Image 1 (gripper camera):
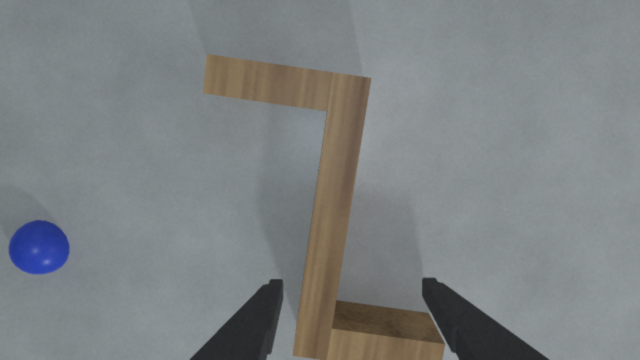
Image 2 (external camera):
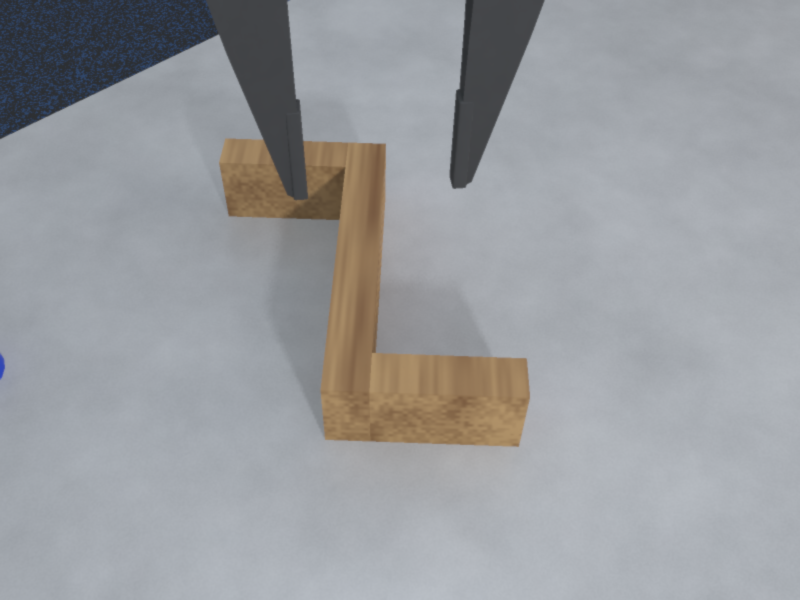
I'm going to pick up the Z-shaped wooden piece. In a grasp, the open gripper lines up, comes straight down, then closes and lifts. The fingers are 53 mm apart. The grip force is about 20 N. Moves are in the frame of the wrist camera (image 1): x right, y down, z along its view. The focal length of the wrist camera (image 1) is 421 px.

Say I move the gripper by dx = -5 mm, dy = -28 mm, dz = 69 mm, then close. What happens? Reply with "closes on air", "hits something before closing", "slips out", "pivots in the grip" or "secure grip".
secure grip
